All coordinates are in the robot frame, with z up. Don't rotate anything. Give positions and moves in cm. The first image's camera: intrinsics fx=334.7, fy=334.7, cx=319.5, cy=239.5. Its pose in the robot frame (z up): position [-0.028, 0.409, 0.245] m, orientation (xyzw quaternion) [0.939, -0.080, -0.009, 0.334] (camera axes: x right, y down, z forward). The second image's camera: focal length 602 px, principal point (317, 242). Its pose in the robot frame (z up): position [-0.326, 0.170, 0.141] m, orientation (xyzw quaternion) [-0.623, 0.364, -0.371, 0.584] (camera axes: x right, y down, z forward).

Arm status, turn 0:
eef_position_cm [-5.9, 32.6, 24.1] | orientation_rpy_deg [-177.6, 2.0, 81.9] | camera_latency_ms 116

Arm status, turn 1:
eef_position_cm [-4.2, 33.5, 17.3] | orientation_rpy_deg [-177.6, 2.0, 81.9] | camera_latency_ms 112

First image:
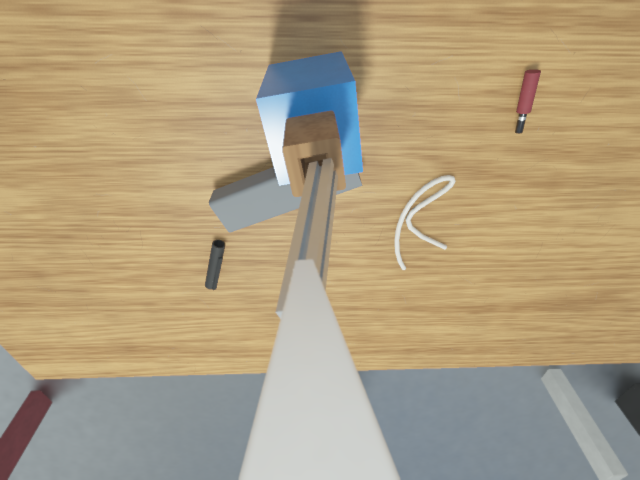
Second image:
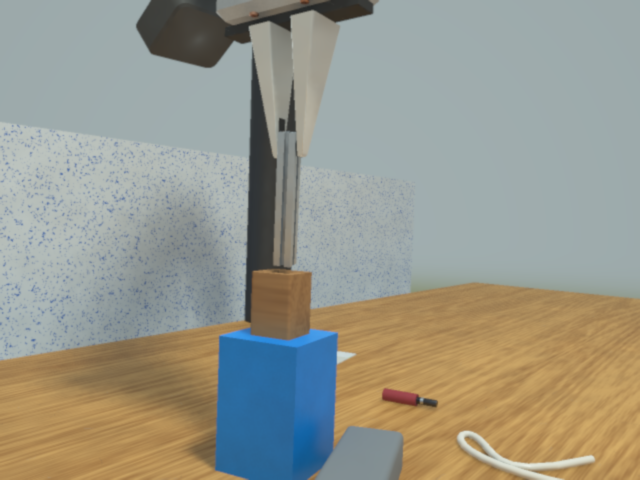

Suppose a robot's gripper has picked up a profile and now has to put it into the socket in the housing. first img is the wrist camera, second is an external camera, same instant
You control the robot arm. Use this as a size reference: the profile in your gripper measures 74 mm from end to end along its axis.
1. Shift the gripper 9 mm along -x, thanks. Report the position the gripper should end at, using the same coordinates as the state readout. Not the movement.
[-5.1, 33.5, 17.3]
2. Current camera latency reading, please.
112 ms
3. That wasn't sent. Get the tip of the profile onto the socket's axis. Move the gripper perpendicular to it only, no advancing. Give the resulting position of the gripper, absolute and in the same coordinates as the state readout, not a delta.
[-4.6, 33.4, 17.3]
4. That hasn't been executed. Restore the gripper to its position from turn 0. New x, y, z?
[-5.9, 32.6, 24.1]
